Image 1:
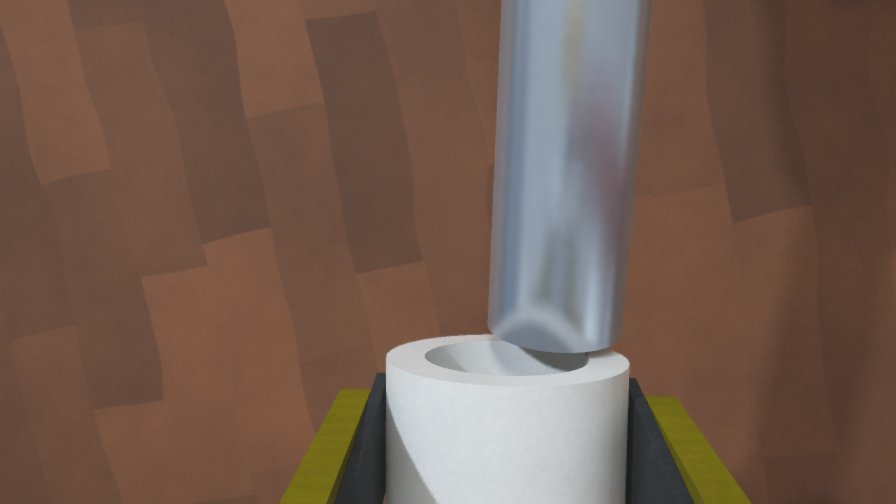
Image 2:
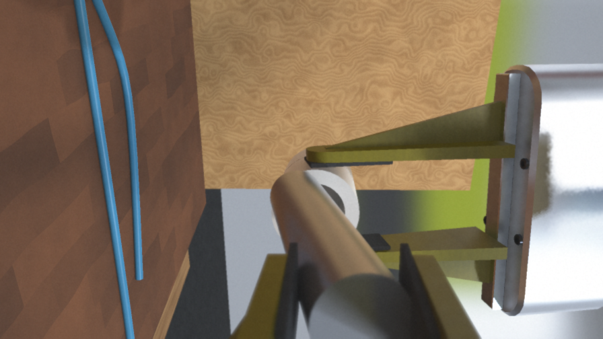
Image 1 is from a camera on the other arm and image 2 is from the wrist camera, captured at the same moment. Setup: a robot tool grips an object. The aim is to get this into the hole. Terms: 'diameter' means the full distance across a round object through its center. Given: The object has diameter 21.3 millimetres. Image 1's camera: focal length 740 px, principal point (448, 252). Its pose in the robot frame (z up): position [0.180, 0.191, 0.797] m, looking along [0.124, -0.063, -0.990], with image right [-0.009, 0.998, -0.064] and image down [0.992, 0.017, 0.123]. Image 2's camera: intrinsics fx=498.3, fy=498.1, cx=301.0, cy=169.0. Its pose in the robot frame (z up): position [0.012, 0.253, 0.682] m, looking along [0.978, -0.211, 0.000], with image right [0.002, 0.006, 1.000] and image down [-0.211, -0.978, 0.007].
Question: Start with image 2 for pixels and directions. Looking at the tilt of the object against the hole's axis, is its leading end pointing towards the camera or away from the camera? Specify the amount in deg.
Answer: 3 degrees away

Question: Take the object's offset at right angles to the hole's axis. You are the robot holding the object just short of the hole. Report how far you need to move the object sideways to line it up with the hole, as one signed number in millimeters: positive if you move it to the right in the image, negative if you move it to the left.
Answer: +8.6 mm

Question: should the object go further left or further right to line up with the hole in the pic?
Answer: further right

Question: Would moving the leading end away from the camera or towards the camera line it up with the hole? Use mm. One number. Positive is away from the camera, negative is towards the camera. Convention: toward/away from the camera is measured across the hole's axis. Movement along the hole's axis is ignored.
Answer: 6.5

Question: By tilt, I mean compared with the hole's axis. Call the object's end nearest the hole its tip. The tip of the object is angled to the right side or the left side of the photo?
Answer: It is angled to the left side.

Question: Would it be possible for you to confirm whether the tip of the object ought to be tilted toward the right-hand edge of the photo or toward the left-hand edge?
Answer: It ought to be tilted toward the right-hand edge.
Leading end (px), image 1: (553, 327)
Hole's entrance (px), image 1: (506, 356)
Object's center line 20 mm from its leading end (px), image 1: (562, 204)
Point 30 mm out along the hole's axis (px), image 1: (509, 157)
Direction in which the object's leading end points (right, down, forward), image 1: [-0.03, 0.97, 0.26]
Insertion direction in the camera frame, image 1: [-0.01, 1.00, 0.07]
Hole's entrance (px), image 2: (315, 212)
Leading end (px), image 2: (296, 196)
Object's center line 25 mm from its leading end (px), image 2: (305, 213)
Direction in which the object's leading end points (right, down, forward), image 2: [-0.13, -0.18, 0.97]
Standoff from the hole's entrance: 3.4 mm
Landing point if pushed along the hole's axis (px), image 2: (296, 194)
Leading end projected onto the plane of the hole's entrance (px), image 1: (553, 347)
